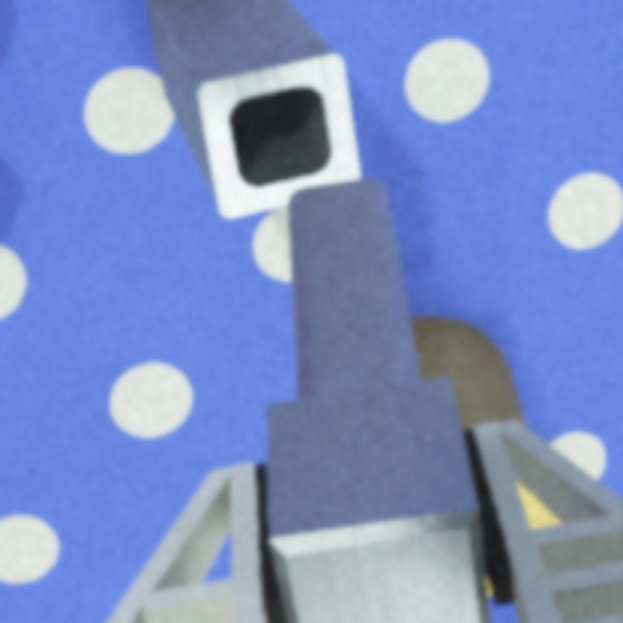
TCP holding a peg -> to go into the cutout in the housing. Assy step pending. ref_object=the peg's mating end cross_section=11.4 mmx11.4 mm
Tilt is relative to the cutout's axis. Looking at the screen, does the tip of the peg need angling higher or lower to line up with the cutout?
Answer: Lower
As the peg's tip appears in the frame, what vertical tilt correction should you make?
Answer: Tip tilted down
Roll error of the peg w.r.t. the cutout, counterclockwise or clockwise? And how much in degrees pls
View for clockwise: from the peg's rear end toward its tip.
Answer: 0°
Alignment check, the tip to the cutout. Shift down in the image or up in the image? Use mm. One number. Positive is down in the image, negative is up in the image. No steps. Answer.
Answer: -0.5
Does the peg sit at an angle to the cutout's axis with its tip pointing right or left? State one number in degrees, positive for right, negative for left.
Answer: 11
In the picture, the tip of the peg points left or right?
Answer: right
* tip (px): [341, 226]
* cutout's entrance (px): [280, 136]
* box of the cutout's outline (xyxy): [224, 80, 335, 193]
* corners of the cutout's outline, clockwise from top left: [224, 102], [321, 80], [335, 171], [240, 193]
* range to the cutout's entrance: 21.3 cm
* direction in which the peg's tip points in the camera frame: [-0.10, -0.57, 0.81]
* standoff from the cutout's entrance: 30.2 mm
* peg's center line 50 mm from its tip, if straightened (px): [481, 442]
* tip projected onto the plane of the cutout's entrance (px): [284, 139]
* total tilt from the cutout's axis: 12°
